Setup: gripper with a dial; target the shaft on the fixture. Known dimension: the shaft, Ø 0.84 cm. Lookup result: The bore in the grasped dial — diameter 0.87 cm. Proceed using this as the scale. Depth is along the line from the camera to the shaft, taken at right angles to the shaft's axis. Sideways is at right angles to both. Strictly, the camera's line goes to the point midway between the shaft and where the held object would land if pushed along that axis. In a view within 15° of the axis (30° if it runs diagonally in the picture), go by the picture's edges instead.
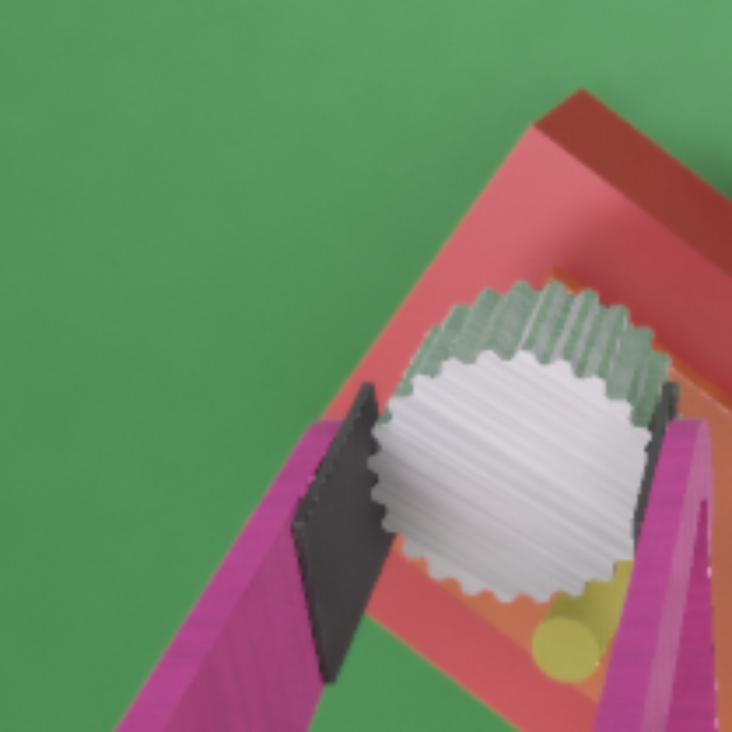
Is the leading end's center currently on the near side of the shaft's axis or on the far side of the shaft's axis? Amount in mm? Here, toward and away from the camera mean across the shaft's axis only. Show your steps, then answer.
Leading end at (545, 401), shaft at (565, 650)
Gap along the axis ≈ 5.5 mm
Pushed straight on, it lands at (562, 380)
Its miss has a component of 222.9 px to the near side
Scale that way ≈ 7.56 px/mm
Offset = 222.9 / 7.56 = 29.5 mm
Answer: near side, 29.5 mm
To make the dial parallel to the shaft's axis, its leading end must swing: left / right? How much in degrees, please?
right, 10°
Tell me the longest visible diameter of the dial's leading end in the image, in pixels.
254 px
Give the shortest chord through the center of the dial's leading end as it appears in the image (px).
216 px
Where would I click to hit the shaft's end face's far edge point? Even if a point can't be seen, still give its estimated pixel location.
(548, 675)
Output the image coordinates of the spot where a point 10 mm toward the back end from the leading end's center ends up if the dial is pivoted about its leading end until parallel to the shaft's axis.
(511, 445)
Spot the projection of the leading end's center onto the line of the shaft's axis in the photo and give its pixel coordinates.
(549, 678)
